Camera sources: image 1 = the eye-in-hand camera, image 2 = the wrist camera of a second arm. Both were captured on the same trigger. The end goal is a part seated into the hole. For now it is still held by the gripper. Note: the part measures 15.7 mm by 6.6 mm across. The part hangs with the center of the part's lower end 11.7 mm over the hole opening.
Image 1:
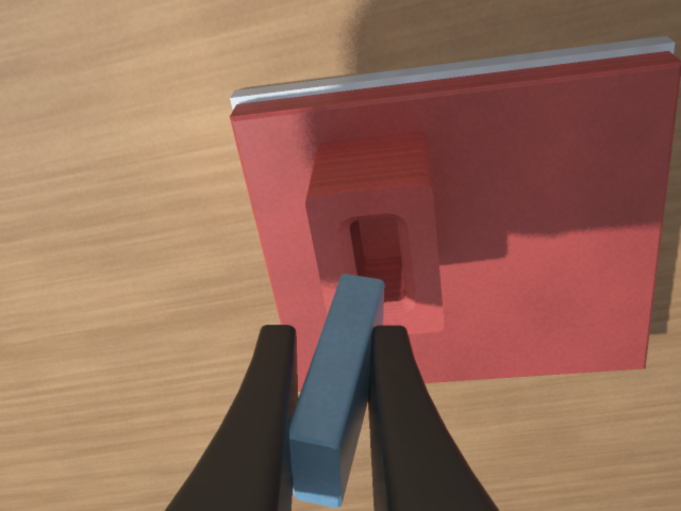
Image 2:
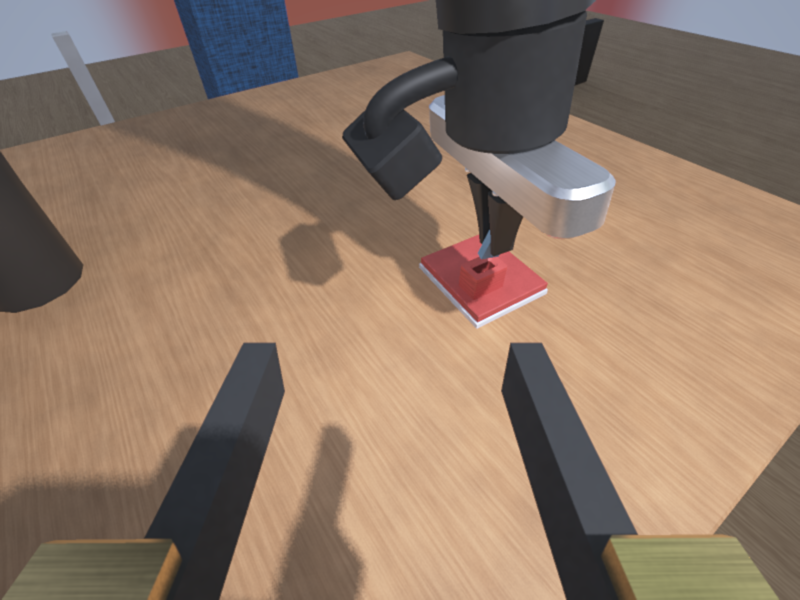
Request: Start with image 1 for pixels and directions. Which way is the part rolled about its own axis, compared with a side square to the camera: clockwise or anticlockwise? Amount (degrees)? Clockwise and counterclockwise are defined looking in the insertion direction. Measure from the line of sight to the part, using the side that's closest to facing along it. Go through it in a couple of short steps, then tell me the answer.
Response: Across its tip, its midline runs from (344,307) to (381,313)
Square to the camera, that would run from (344,305) to (380,316)
So it's rolled about 11° anticlockwise
Answer: 11 degrees anticlockwise
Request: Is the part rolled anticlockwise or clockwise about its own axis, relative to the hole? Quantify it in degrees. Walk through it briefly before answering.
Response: Across its tip, its midline runs from (344,307) to (381,313)
Matched to the hole, that would run from (344,309) to (381,311)
So it's rolled about 9° clockwise
Answer: 9 degrees clockwise
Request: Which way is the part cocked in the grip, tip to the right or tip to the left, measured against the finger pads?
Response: Right
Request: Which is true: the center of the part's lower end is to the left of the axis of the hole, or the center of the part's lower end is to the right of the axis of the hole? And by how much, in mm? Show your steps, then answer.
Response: Tip at (362,310), hole at (378,268)
Gap along the axis ≈ 11.7 mm
Pushed straight in, it lands at (365,268)
Its miss has a component of 13.1 px to the left
Scale that way ≈ 5.99 px/mm
Offset = 13.1 / 5.99 = 2.2 mm
Answer: 2.2 mm left
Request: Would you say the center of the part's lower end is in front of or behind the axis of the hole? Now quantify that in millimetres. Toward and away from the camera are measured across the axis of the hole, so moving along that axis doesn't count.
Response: 0.1 mm behind
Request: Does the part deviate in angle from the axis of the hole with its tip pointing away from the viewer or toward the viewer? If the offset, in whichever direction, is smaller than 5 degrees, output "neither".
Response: Toward
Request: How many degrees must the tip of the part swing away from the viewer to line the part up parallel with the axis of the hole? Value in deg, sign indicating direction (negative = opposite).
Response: +11
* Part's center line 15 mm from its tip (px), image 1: (339,390)
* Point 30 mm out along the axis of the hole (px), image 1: (374,396)
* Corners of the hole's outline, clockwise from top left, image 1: (347,226), (396,222), (406,306), (361,310)
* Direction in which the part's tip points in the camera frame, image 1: [0.24, -0.67, 0.70]
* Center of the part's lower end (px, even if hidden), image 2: (487,255)
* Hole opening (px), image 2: (484,265)
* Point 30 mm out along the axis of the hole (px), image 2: (489,233)
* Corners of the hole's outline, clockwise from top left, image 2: (471,266), (489,258), (496,264), (478,272)
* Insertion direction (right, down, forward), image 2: [0.02, 0.69, 0.72]
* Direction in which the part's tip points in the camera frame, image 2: [-0.22, 0.60, 0.77]
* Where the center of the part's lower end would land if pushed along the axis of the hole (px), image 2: (485,267)
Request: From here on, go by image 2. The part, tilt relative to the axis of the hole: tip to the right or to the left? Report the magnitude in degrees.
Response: 15 degrees left
